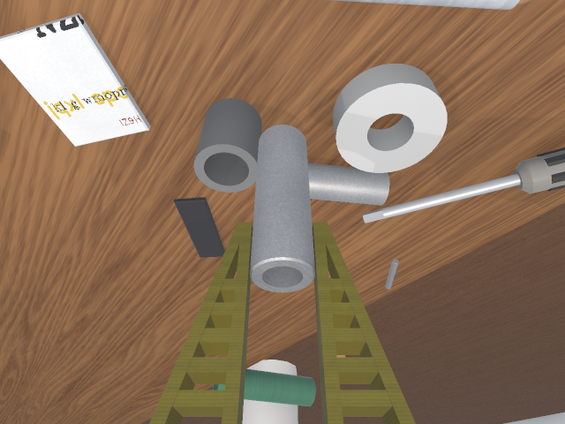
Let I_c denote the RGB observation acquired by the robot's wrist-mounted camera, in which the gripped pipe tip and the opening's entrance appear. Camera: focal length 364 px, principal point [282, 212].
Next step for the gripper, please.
Shift the gripped pipe 18.6 mm left and 14.7 mm farther from the camera. Then slide it straight in.
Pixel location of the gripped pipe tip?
[282, 144]
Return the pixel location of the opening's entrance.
[226, 169]
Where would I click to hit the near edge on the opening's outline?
[226, 152]
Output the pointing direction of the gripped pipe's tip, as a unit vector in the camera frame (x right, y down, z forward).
[0.00, -0.75, 0.66]
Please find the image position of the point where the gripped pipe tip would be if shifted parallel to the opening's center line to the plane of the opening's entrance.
[282, 142]
